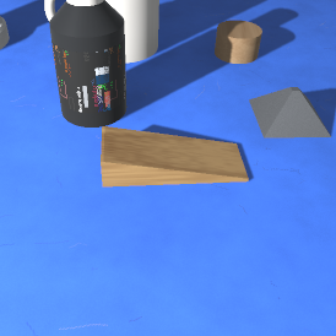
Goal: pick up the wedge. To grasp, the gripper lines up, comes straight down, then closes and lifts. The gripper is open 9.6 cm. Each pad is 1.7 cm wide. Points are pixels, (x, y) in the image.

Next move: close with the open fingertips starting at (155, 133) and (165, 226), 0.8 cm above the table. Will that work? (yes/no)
yes
